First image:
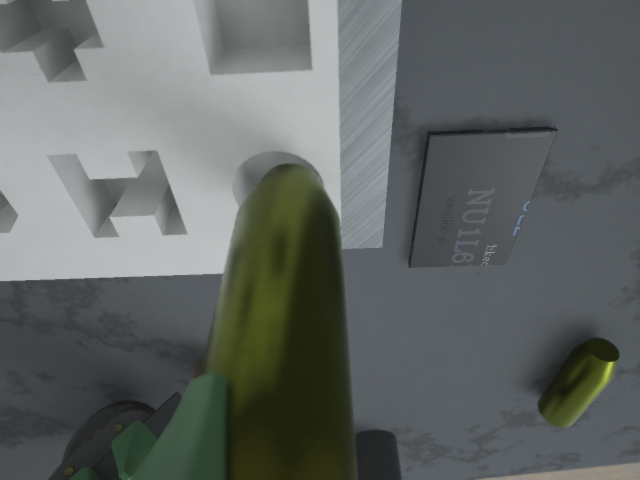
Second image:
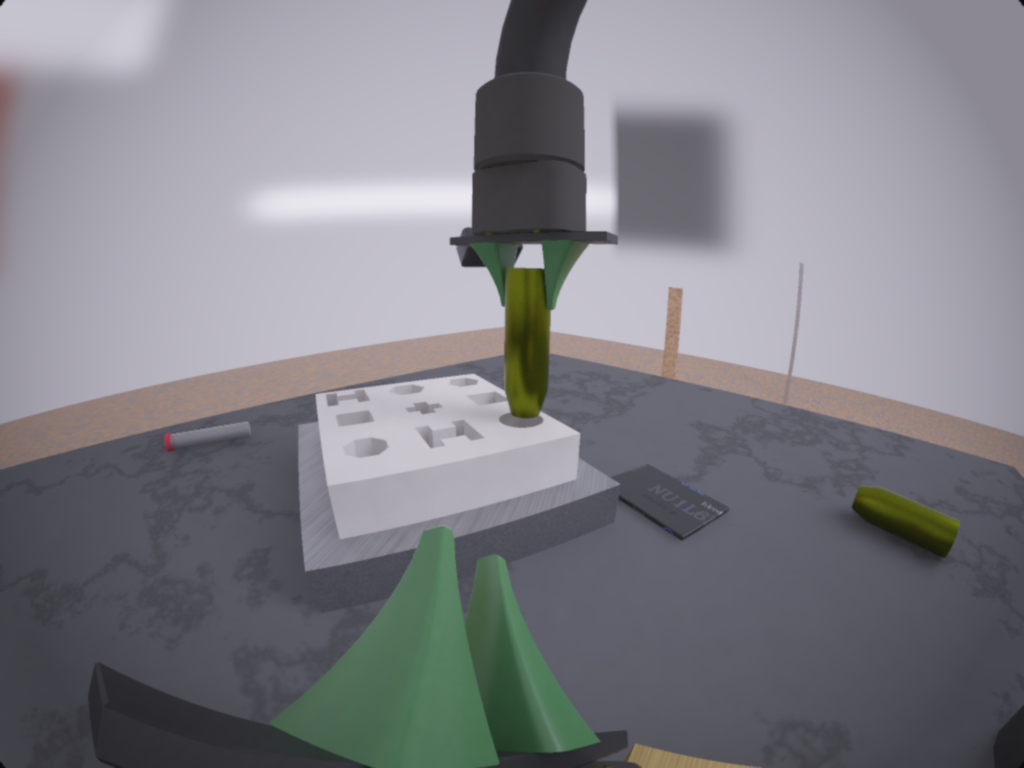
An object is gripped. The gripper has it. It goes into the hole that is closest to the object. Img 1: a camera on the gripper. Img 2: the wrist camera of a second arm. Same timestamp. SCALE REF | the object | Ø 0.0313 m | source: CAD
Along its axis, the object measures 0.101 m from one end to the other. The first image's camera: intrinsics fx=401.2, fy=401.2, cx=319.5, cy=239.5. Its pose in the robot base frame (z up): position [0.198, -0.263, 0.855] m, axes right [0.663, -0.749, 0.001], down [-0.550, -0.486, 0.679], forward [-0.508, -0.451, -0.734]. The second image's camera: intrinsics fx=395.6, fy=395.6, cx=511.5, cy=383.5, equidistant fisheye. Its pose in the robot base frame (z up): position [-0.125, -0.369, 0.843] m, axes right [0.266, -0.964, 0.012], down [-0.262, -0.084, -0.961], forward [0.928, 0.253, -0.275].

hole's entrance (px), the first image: (278,191)
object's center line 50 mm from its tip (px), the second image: (527,344)
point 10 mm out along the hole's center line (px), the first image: (276,210)
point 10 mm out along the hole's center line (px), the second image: (521,406)
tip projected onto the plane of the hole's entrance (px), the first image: (291,185)
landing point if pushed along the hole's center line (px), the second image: (525,417)
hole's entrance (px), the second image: (521,419)
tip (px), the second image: (525,413)

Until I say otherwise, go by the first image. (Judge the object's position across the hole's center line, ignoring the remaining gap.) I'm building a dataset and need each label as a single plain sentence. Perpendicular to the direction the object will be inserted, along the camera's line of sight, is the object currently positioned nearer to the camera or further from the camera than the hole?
It is positioned nearer to the camera.

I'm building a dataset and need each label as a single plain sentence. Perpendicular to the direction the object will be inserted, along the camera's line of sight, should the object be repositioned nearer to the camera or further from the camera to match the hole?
It should be repositioned further from the camera.

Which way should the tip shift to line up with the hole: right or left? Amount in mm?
left, 4.2 mm

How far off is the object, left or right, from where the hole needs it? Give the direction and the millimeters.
4.2 mm right
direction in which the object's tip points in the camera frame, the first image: [-0.01, -0.68, 0.73]
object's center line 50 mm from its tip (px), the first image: (281,311)
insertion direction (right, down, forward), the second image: [-0.01, 0.96, 0.28]
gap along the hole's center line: 2.9 mm
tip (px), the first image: (291,190)
